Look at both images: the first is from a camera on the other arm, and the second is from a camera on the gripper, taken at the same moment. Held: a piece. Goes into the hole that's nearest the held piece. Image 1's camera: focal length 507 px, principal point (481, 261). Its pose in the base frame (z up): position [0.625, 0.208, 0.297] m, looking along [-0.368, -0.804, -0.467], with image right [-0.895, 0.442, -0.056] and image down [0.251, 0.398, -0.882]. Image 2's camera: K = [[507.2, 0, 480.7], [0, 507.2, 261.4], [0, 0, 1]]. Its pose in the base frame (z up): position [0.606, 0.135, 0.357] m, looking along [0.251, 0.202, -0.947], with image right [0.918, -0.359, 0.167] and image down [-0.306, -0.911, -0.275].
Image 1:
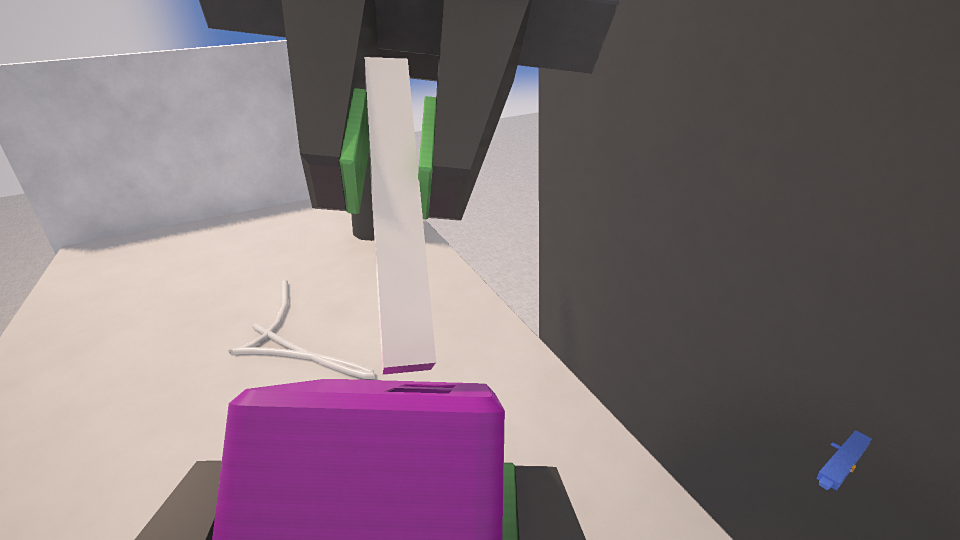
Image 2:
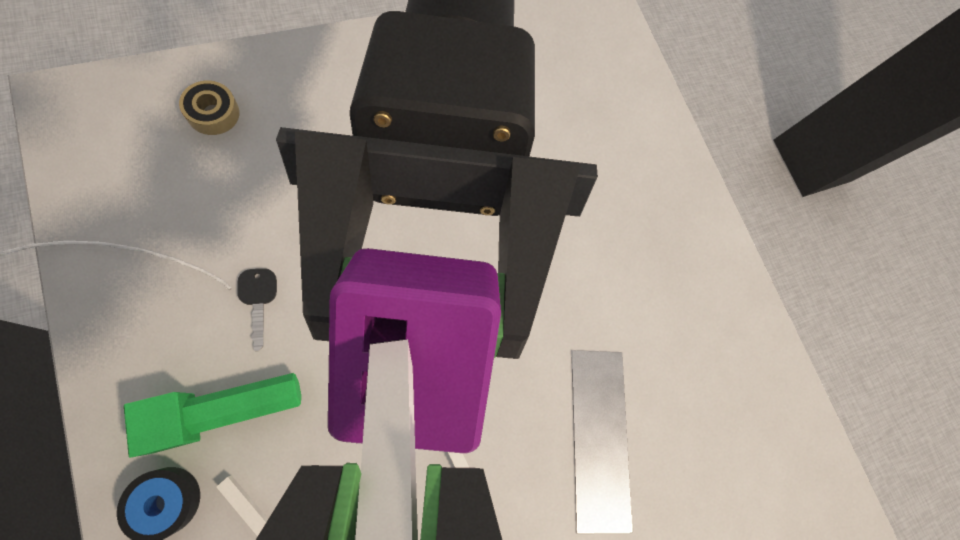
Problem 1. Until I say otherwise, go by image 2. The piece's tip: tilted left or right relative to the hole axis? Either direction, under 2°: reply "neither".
left
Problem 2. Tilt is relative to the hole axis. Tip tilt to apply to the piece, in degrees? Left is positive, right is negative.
-10°
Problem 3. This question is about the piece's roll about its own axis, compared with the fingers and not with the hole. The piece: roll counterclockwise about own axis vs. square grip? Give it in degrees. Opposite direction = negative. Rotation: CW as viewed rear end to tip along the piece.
4
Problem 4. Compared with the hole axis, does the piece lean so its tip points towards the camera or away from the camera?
towards
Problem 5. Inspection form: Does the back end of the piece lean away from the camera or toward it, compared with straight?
The back end leans 6° away from the camera.
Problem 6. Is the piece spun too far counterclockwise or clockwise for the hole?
Counterclockwise
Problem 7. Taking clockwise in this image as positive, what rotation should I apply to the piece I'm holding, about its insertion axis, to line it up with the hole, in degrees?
+11°
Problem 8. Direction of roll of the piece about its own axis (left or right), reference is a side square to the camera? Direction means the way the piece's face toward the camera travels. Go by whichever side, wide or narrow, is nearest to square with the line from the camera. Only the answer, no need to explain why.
left
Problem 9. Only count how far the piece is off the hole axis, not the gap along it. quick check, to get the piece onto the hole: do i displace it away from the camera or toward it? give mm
toward the camera, 2.2 mm
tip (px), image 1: (408, 368)
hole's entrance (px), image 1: (419, 390)
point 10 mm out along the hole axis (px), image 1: (423, 323)
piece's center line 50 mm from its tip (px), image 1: (388, 101)
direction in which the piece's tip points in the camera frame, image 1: [0.12, 0.94, -0.32]
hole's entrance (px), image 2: (384, 336)
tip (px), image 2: (391, 356)
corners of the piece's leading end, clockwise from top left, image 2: (370, 344), (407, 339), (412, 367), (376, 372)
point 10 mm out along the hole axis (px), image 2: (375, 362)
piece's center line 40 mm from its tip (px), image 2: (388, 538)
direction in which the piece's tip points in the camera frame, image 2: [-0.14, -0.51, 0.85]
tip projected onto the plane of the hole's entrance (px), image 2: (394, 348)
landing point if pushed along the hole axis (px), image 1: (407, 389)
